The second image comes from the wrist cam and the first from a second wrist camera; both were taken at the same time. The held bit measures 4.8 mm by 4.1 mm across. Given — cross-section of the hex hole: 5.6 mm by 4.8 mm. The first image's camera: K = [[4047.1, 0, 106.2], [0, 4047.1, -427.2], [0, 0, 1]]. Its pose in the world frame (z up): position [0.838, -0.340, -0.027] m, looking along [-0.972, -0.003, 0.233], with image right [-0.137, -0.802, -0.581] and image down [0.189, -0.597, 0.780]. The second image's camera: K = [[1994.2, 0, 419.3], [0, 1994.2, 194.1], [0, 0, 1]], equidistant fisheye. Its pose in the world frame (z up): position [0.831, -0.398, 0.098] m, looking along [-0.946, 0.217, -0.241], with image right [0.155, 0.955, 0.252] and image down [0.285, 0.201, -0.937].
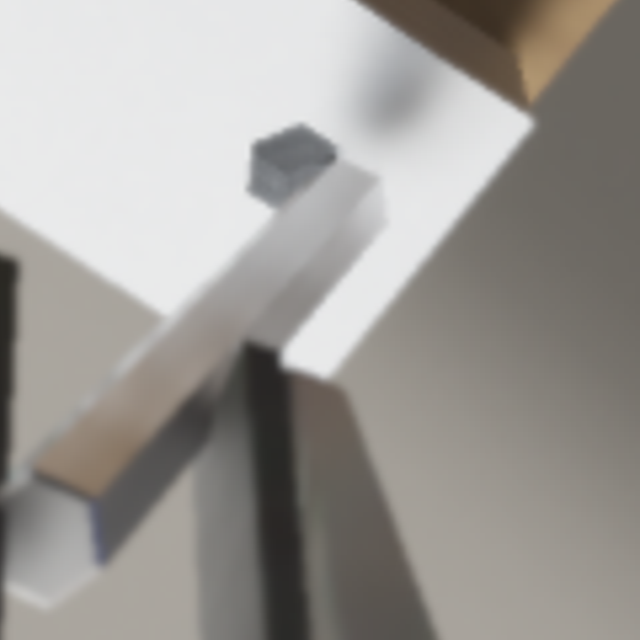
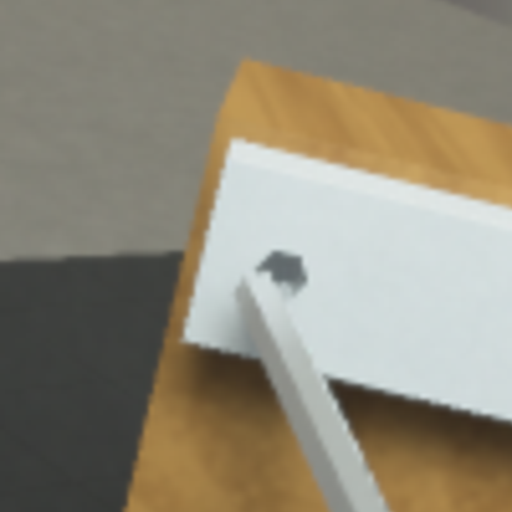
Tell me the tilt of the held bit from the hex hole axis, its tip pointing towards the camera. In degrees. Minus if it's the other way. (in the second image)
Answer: 6.5

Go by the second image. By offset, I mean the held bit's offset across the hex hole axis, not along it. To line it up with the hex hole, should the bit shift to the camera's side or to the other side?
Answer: the camera's side

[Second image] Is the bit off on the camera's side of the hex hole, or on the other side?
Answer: the other side

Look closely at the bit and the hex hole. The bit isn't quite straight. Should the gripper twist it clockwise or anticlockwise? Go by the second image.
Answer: clockwise

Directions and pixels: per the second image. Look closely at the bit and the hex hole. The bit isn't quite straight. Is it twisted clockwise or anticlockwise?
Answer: anticlockwise
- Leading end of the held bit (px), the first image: (345, 203)
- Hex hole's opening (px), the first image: (295, 171)
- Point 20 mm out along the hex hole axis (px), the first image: (311, 355)
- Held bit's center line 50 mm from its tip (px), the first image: (150, 417)
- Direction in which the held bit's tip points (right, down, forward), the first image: [0.20, -0.01, 0.98]
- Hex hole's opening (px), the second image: (281, 275)
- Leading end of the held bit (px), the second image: (256, 290)
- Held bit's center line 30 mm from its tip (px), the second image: (330, 448)
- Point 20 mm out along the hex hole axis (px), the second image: (267, 339)
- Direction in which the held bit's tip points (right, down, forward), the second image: [-0.28, -0.41, 0.87]
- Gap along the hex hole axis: 3.2 mm
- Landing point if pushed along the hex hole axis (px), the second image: (258, 281)
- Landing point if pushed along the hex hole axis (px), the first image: (342, 176)
